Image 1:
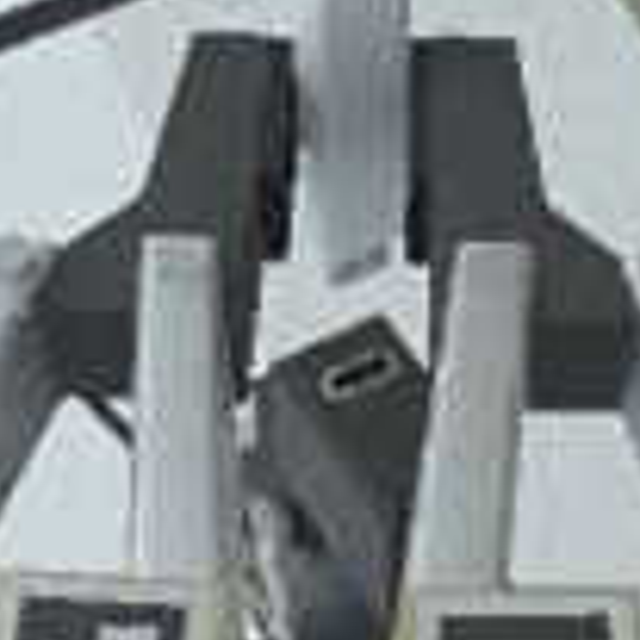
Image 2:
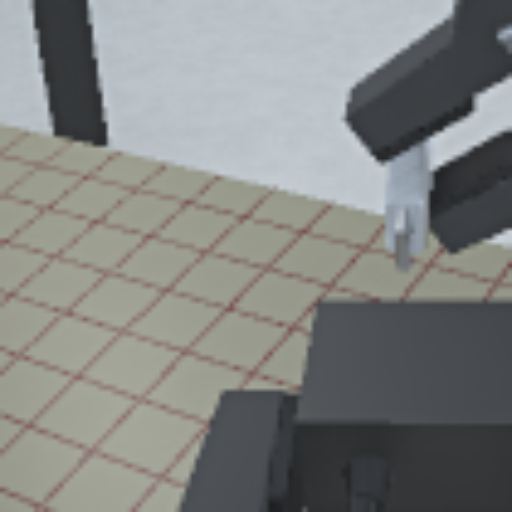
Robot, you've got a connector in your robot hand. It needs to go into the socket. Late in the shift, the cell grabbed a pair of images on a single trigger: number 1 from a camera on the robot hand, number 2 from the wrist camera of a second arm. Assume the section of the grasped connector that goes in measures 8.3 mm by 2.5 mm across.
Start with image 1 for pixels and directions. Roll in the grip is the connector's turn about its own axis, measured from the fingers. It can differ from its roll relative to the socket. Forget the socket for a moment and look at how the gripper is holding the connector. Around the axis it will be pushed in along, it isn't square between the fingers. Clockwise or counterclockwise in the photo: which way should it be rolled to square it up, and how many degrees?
clockwise, 31 degrees

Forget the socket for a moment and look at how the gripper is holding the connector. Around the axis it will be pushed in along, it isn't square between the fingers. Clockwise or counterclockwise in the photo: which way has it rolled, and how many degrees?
counterclockwise, 31 degrees

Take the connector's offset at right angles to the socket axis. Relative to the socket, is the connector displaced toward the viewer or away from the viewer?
Toward the viewer

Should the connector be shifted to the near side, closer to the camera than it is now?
No
